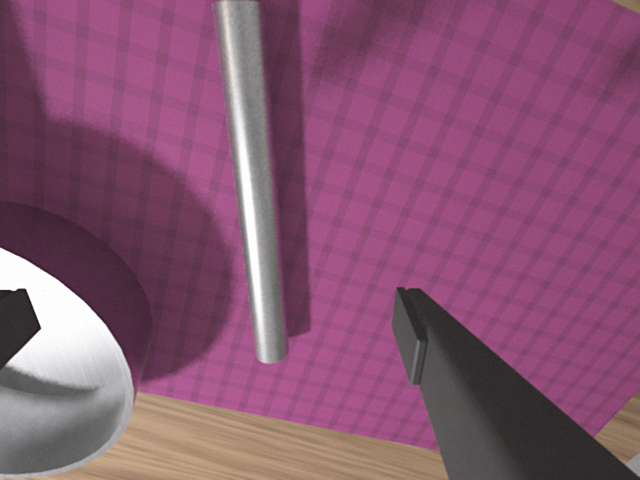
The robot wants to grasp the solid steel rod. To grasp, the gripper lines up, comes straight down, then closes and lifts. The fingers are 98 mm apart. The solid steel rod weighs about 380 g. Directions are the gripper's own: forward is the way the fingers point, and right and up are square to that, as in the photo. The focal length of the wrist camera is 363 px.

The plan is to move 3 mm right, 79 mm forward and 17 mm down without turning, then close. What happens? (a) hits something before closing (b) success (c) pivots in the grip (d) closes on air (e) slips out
b
